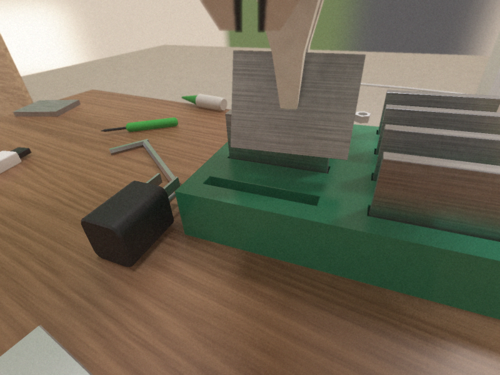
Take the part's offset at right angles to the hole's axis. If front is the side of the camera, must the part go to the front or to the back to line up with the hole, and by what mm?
To the front, 11 mm.
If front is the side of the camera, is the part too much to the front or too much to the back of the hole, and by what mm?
Too much to the back, 11 mm.
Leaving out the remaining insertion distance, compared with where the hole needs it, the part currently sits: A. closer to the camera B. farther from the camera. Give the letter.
B
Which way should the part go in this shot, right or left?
It should go left.
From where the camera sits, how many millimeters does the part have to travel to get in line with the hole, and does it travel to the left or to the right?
14 mm, to the left
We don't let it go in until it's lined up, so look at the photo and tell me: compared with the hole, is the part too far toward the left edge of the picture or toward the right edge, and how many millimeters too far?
Toward the right edge, 14 mm
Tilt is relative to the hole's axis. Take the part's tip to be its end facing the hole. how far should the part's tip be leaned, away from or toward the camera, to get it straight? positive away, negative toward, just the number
+14°
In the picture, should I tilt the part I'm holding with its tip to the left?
No
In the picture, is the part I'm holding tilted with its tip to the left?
Yes
